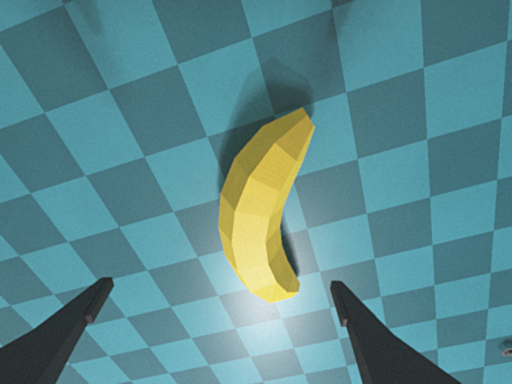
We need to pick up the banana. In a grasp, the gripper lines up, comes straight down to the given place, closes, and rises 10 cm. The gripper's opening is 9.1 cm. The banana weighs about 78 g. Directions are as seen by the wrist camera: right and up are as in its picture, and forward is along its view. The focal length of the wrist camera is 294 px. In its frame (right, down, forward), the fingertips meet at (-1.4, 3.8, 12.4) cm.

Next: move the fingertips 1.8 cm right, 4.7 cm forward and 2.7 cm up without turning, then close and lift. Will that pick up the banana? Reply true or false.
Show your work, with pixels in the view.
Open fingertips: (184, 210) and (340, 213)
Their height above the table: 1.0 cm
Way in: clear.
The fingers overlap it by 2.1 cm from their tips.
Width at the pads: 3.5 cm
Once gripped, the pads press on it about 5° from head-on.
Weight: about 78 g
Center of mass: (261, 224), 0.9 cm horizontally from the middle of where it's gripped
The pads can hold that.
Answer: true

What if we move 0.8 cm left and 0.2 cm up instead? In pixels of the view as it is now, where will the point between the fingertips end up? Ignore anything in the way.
(202, 277)

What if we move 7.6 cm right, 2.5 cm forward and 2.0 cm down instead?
(378, 306)

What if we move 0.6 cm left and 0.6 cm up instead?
(208, 267)

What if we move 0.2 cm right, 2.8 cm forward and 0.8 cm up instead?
(233, 250)
